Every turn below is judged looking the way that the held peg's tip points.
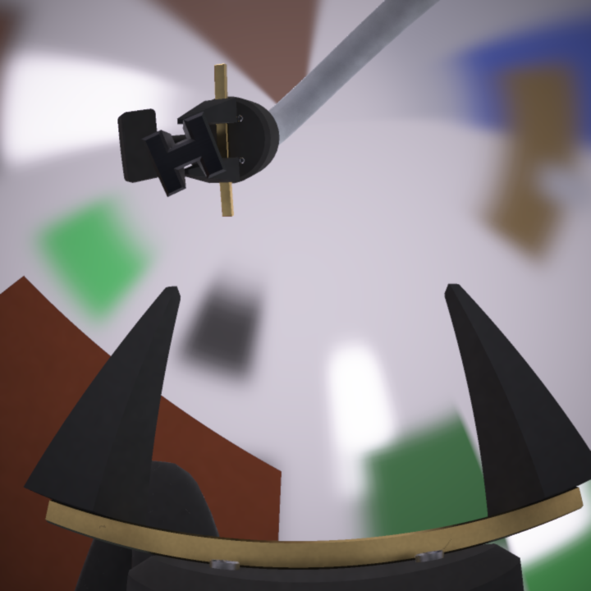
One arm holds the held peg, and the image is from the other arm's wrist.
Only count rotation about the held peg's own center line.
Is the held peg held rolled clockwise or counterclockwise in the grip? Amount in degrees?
18° clockwise
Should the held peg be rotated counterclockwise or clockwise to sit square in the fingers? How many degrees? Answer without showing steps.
18° counterclockwise
